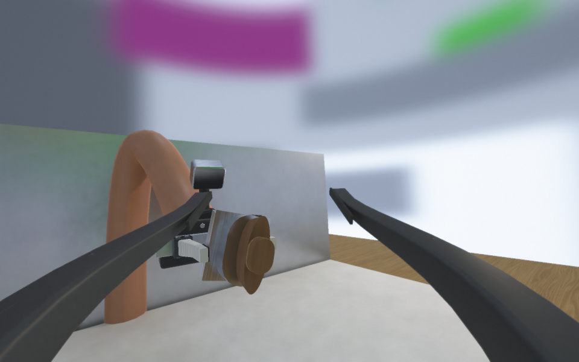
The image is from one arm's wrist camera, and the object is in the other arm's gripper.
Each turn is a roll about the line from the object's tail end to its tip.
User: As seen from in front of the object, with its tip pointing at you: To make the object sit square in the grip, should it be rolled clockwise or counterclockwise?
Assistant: Counterclockwise
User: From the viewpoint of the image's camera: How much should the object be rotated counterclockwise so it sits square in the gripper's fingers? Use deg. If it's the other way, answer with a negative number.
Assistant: 14
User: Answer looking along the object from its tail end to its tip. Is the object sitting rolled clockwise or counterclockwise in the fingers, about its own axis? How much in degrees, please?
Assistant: 14° counterclockwise
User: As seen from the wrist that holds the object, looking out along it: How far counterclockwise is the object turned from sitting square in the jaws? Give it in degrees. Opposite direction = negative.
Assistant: 14
